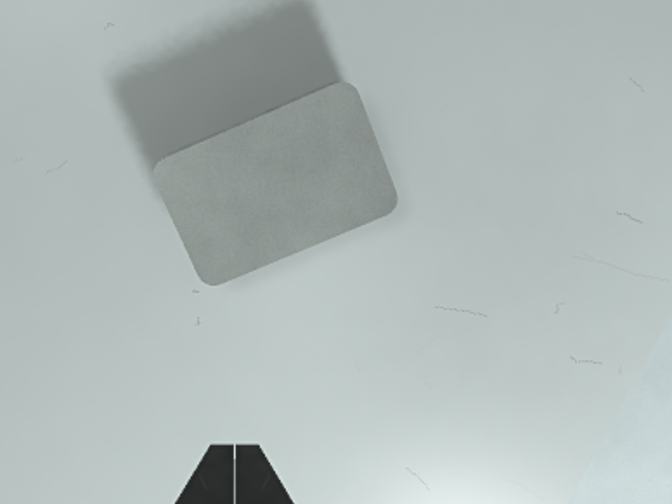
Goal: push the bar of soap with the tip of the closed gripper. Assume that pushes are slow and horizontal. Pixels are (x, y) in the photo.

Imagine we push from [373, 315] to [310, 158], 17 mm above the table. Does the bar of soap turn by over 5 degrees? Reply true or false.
true
